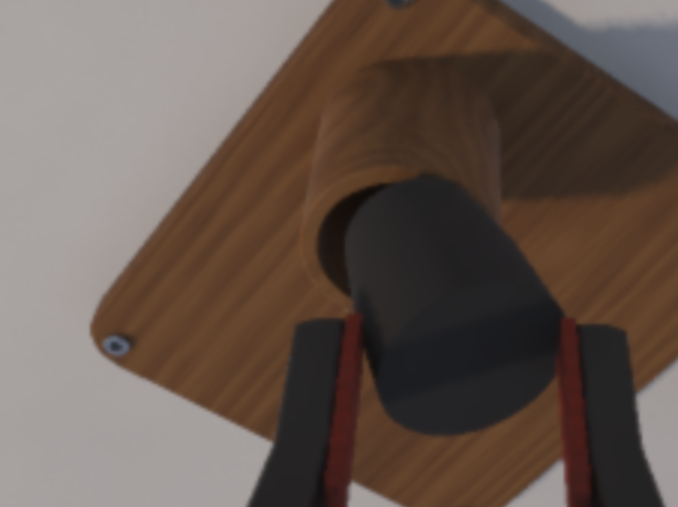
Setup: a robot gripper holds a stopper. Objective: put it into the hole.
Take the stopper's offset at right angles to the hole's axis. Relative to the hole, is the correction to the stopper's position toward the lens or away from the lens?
Away from the lens
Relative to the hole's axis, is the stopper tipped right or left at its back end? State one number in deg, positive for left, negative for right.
-19.8
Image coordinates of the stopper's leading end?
[412, 234]
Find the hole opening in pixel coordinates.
[400, 249]
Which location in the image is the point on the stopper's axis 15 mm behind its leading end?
[452, 315]
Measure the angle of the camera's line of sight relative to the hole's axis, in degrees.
39.3
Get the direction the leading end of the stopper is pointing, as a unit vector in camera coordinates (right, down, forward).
[-0.32, -0.55, 0.77]
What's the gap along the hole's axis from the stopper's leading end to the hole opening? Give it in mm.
3.0 mm
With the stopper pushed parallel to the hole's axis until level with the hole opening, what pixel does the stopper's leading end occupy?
[413, 218]
